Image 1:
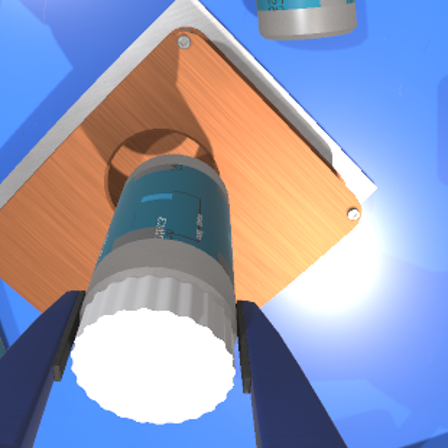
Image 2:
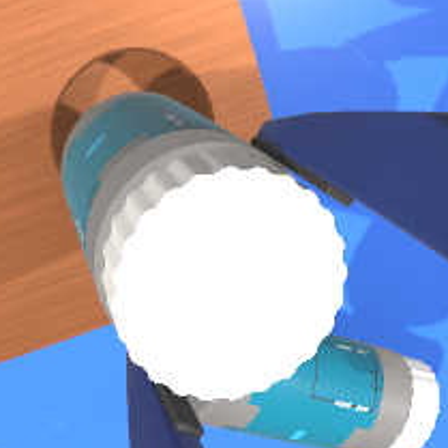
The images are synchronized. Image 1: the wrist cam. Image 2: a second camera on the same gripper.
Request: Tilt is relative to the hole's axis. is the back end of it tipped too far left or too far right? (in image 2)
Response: left

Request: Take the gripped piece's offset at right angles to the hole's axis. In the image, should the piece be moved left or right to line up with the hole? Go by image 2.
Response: Right

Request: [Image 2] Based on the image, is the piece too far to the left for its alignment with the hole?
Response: Yes

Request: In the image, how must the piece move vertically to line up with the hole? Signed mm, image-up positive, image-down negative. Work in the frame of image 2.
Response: +5.3 mm

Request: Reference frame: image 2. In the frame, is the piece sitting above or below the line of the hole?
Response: Below

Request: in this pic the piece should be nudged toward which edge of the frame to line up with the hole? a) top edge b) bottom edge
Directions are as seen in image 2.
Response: a

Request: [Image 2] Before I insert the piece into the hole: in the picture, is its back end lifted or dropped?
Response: Lifted

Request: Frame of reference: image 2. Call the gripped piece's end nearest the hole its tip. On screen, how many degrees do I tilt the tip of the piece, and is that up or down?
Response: 2°, up
